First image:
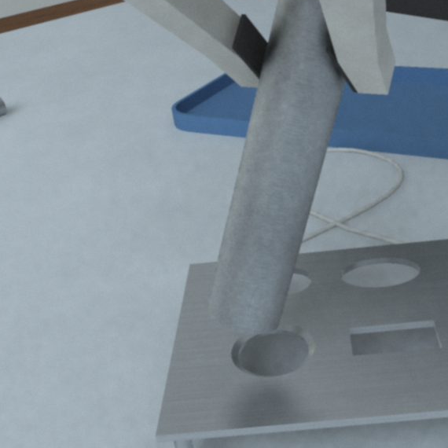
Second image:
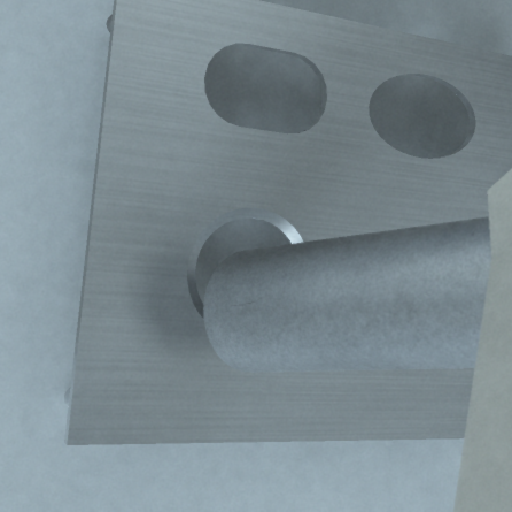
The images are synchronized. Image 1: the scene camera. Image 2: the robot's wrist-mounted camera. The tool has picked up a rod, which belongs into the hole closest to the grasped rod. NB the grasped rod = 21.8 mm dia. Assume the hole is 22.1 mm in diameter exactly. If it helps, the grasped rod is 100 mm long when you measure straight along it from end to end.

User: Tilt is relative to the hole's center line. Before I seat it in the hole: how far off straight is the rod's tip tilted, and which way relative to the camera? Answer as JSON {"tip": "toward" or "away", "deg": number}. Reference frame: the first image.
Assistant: {"tip": "toward", "deg": 5}
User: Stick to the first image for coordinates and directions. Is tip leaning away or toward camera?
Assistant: toward
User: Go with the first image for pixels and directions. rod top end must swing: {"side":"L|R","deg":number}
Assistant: {"side":"L","deg":21}
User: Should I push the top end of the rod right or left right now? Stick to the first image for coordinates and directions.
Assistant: Left
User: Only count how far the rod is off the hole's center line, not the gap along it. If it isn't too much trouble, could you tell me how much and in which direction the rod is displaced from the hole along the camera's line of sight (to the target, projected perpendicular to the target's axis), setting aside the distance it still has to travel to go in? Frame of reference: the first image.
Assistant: 5.8 mm toward the camera
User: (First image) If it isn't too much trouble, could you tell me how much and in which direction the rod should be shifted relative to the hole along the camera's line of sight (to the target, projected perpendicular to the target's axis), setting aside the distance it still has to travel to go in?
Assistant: 5.8 mm away from the camera
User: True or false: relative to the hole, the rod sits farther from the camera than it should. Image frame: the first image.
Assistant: False
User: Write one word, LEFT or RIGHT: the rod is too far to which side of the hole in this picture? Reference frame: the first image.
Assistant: LEFT
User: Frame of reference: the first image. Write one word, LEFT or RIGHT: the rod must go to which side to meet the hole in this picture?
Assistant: RIGHT
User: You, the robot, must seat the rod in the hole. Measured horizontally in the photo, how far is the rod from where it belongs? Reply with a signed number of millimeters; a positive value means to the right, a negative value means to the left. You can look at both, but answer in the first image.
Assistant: -7.2 mm
